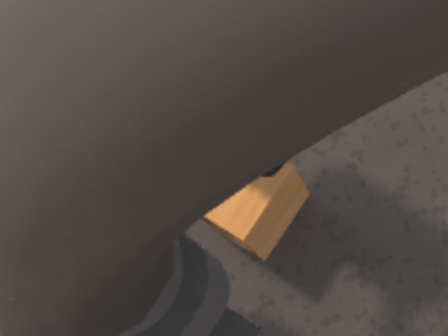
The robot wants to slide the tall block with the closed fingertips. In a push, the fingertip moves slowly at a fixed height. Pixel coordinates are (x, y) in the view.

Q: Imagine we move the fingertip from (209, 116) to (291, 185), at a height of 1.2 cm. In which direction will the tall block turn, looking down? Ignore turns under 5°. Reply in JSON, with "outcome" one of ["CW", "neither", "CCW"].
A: {"outcome": "CW"}
